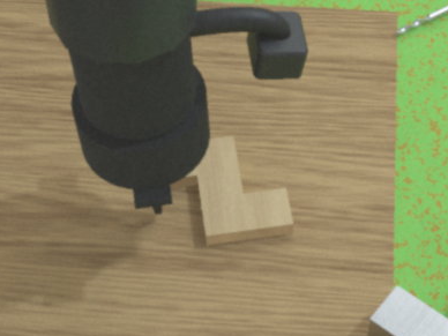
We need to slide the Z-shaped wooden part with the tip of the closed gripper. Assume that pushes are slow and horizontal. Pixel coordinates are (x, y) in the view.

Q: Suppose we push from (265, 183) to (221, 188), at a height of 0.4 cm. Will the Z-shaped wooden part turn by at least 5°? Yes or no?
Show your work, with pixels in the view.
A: In the view, it goes mostly left.
The center of mass is at (220, 189).
The push's line passes through the center of mass.
Pushing left, through the center of mass, slides it with almost no turn.
Answer: No
